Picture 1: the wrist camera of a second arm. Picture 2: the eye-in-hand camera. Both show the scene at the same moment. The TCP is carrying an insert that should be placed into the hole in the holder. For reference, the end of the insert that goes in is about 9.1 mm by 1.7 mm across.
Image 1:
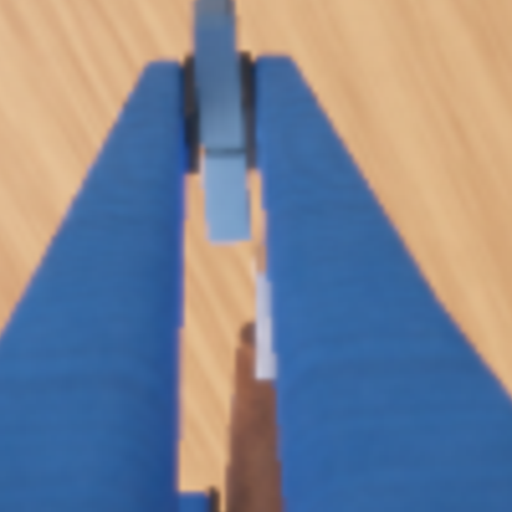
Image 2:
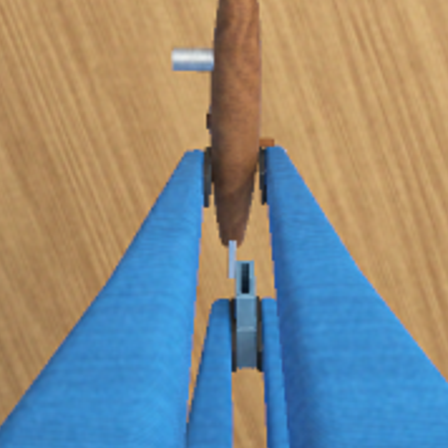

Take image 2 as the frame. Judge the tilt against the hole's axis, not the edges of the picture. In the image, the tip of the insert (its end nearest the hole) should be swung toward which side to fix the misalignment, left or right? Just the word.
right
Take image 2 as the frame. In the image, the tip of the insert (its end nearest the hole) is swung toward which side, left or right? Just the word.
left
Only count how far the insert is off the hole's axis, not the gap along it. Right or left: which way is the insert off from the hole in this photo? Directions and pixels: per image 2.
It's off to the left.
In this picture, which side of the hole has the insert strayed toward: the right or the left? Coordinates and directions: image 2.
It has strayed toward the left.
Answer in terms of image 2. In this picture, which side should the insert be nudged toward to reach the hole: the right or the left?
It should be nudged toward the right.
